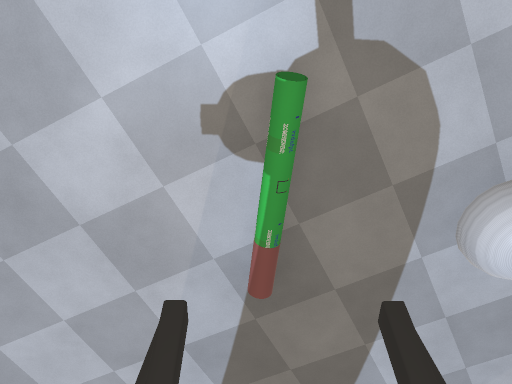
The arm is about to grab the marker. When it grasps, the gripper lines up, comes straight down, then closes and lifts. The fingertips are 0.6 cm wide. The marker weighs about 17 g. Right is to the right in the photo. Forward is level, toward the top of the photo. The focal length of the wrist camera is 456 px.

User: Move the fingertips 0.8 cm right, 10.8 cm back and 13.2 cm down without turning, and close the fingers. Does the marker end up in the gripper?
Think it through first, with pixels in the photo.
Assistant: Open fingertips: (236, 283) and (317, 284)
Their height above the table: 0.8 cm
Way in: clear.
The fingers overlap it by 0.9 cm from their tips.
Width at the pads: 1.5 cm
Once gripped, the pads press on it head-on.
Weight: about 17 g
Center of mass: (273, 198), 6.5 cm horizontally from the middle of where it's gripped
The pads can hold that.
Answer: Yes

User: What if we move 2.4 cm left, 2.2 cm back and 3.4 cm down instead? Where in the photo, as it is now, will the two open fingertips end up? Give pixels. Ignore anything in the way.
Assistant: (135, 287) and (280, 288)

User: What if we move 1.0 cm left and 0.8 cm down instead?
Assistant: (156, 290) and (338, 291)
